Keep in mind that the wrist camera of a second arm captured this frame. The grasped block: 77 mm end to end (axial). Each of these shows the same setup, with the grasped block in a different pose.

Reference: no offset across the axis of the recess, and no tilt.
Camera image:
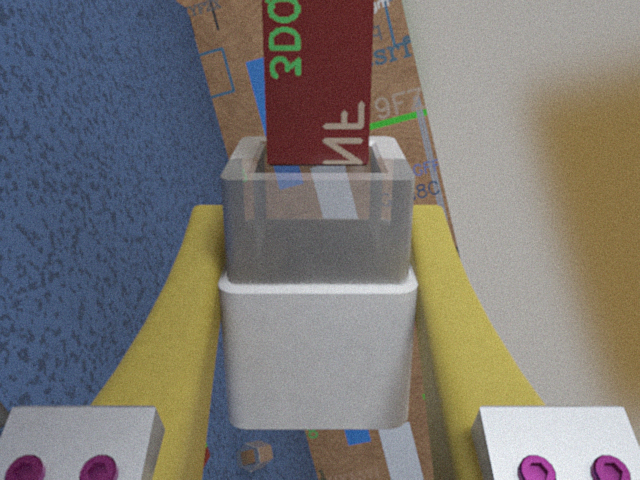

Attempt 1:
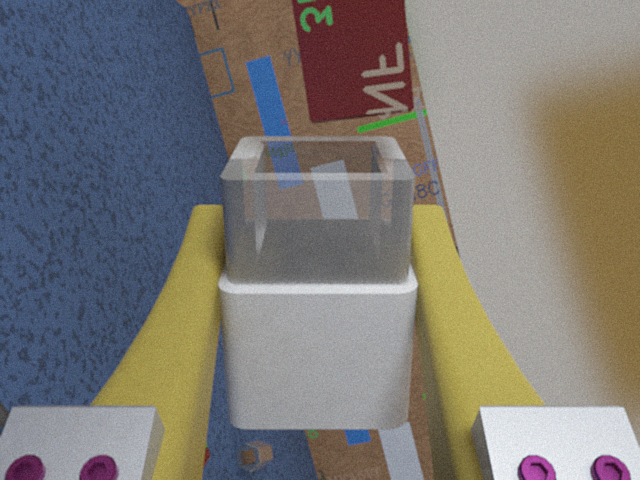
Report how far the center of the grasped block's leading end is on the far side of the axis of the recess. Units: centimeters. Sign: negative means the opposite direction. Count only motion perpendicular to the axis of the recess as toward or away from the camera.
0.04
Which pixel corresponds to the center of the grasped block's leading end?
(364, 108)
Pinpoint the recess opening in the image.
(317, 155)
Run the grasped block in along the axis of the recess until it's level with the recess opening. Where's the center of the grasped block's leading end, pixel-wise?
(363, 155)
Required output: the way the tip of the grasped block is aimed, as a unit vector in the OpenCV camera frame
[0.15, 0.92, 0.36]

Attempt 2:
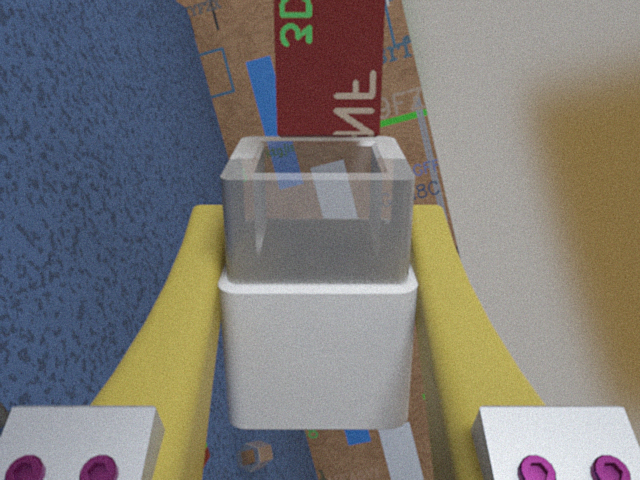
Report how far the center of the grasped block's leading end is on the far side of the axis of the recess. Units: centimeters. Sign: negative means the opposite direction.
0.05
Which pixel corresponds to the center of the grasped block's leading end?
(327, 127)
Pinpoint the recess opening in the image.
(317, 155)
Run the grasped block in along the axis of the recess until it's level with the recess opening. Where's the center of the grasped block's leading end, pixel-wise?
(327, 154)
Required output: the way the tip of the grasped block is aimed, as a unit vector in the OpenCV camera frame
[0.00, 0.93, 0.38]

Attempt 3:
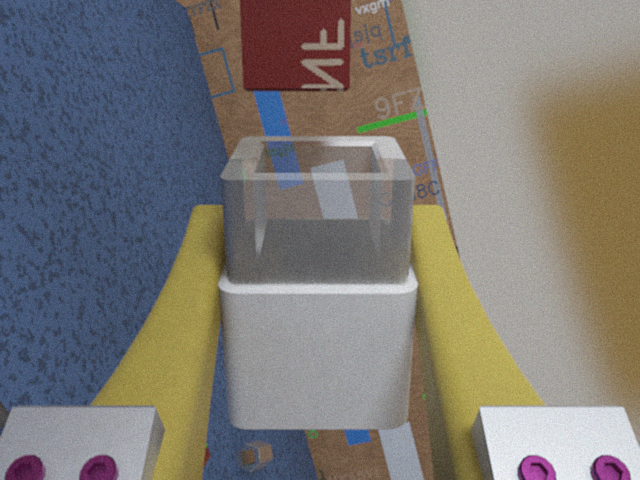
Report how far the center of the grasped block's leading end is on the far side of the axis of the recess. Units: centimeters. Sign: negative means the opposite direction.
-0.01
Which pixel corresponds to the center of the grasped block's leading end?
(298, 89)
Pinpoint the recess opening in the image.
(317, 155)
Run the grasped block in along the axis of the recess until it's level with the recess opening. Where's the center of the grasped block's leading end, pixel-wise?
(299, 155)
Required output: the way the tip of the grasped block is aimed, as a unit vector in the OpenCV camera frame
[0.00, 0.96, 0.29]
